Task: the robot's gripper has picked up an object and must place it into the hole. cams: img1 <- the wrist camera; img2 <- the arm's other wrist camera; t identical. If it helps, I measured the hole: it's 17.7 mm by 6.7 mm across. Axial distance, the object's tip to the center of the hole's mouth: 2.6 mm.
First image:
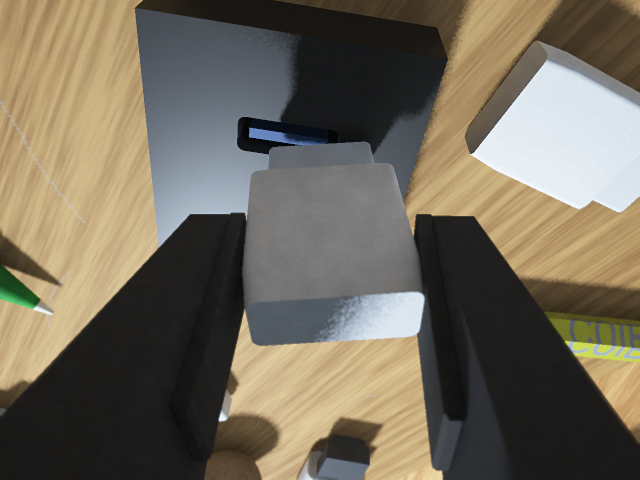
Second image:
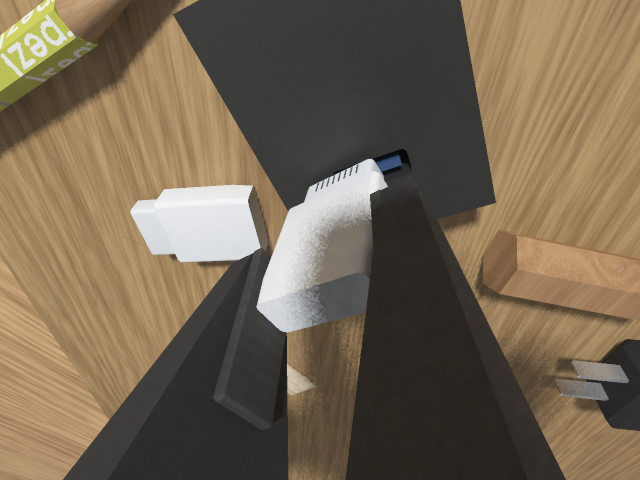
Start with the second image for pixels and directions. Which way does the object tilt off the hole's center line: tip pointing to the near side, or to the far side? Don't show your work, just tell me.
near side
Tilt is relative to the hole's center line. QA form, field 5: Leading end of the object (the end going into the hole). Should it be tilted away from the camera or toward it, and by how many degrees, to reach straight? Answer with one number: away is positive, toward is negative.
2°
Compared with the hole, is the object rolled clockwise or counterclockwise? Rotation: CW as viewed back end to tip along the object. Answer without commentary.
counterclockwise
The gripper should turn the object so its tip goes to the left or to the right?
So the tip goes to the left.
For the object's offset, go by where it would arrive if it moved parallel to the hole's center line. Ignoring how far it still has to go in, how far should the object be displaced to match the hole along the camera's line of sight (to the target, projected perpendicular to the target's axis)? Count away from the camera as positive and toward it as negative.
-0.9 mm
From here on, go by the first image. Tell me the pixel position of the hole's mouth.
(287, 140)
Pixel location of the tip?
(320, 159)
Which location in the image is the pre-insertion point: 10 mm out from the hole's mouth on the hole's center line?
(281, 172)
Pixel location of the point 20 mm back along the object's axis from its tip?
(327, 236)
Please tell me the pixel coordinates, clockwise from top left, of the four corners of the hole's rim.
(238, 115), (341, 131), (334, 164), (236, 149)
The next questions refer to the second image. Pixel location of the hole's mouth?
(371, 173)
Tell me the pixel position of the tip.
(345, 183)
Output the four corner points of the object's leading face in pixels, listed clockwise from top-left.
(306, 187), (372, 156), (385, 179), (321, 207)
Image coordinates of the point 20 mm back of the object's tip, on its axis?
(332, 242)
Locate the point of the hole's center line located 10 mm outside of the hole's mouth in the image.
(373, 197)
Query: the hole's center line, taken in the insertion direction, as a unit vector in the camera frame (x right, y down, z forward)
[0.06, -0.64, 0.76]
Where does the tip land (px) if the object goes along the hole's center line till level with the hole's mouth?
(345, 177)
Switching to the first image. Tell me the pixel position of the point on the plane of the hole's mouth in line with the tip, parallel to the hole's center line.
(321, 151)
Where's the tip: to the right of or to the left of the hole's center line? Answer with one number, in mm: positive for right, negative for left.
6.0
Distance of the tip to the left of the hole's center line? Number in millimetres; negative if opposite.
-6.0
